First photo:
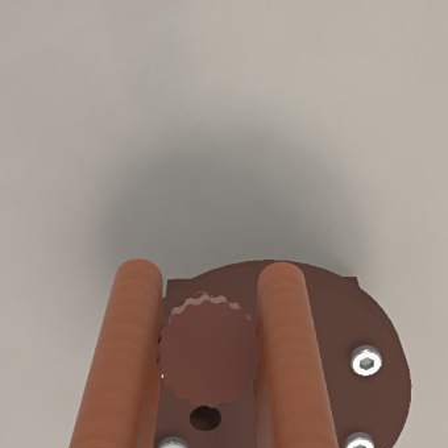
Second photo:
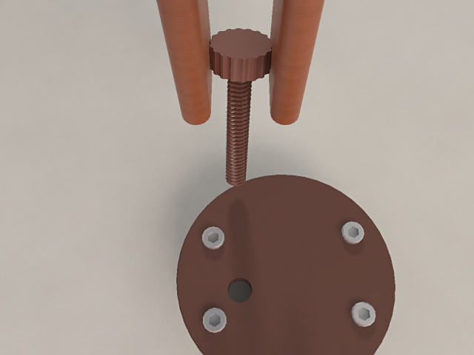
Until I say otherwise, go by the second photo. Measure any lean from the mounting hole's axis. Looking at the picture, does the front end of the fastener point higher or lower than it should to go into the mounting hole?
lower
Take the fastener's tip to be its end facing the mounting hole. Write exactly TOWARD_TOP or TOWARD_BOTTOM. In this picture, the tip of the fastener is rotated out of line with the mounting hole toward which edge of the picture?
TOWARD_BOTTOM
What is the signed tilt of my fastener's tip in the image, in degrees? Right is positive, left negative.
-2°
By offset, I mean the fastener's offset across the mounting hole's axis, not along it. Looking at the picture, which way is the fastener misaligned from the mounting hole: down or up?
Up
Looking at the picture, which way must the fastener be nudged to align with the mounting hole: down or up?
Down
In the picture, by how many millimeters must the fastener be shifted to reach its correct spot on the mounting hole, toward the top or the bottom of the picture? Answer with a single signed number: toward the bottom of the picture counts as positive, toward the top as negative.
+30.5 mm
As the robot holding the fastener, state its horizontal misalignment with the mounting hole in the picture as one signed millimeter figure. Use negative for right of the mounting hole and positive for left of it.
+1.2 mm
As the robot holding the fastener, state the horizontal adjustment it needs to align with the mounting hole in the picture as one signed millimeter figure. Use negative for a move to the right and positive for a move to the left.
-1.2 mm
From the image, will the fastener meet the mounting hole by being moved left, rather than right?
No
